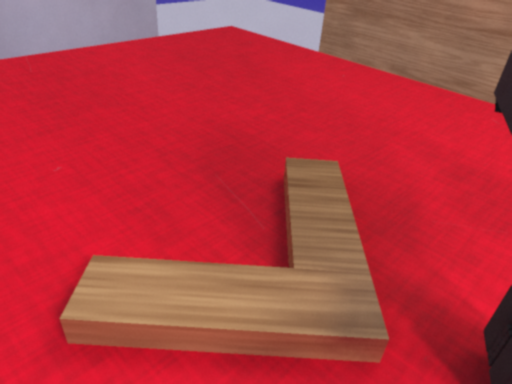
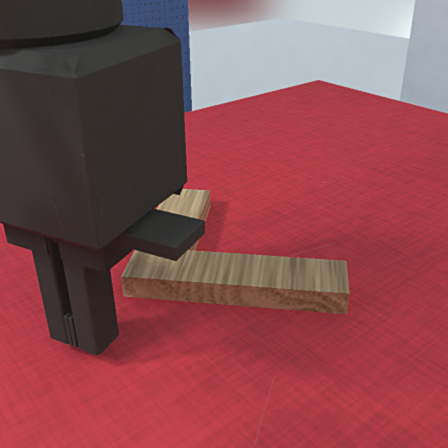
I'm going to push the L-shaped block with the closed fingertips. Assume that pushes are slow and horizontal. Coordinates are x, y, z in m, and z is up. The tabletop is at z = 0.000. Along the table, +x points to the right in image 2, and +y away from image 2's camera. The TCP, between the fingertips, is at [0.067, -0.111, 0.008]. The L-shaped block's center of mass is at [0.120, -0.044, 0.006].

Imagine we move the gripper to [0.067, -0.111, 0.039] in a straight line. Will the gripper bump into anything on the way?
No
